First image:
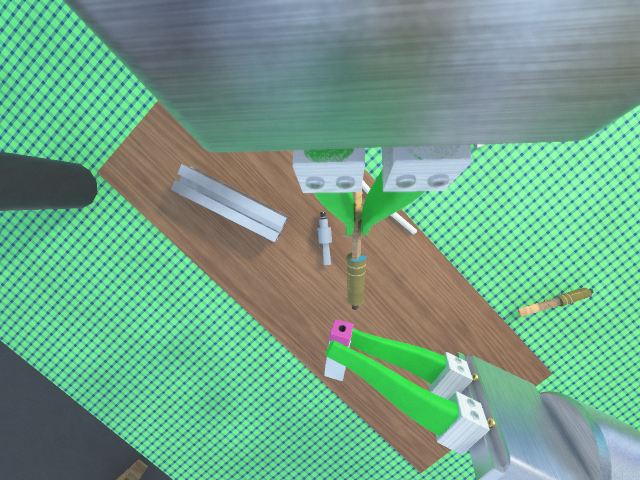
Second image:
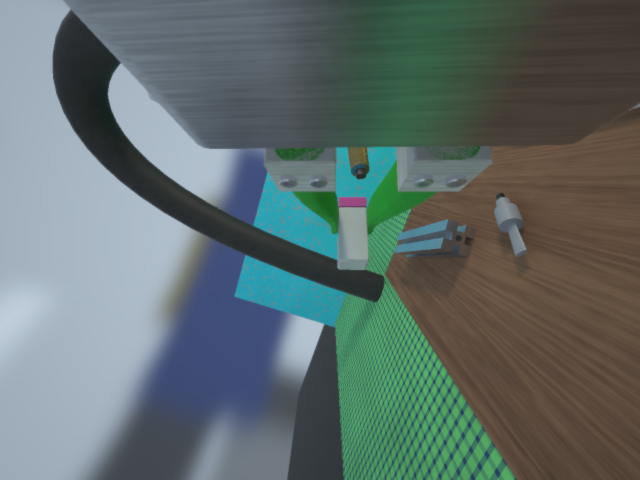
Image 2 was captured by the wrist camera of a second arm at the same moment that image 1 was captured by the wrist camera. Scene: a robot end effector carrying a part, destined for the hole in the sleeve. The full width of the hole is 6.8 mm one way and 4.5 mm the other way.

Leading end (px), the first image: (355, 307)
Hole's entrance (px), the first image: (342, 328)
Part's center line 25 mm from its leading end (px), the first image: (355, 276)
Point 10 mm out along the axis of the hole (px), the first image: (344, 316)
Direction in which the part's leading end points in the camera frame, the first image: [0.03, 0.92, 0.39]
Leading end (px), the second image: (361, 176)
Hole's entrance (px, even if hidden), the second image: (351, 203)
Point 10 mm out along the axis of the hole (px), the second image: (351, 190)
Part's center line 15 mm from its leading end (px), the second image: (358, 161)
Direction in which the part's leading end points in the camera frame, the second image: [0.01, 0.83, -0.55]
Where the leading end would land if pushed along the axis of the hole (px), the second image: (361, 197)
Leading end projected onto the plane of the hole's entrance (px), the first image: (351, 325)
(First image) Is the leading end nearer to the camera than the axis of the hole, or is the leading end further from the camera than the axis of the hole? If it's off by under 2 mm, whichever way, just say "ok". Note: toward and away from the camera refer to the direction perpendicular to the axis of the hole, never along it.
Further
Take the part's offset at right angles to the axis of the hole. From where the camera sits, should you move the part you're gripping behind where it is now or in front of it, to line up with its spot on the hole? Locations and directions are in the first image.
In front
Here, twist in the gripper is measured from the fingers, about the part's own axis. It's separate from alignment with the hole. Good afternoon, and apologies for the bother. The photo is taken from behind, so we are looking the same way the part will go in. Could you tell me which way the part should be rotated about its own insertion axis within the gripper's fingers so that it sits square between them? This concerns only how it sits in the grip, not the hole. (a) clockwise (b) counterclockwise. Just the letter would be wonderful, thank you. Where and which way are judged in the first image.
b
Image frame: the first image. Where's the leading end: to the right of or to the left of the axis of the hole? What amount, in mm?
Right, 6.5 mm
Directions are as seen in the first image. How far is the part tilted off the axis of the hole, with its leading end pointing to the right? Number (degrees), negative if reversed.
7
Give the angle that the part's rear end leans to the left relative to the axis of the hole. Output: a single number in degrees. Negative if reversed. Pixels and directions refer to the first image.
7
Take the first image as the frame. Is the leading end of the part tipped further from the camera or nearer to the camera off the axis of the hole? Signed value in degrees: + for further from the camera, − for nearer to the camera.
3
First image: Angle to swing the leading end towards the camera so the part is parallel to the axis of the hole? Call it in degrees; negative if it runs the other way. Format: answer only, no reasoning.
3
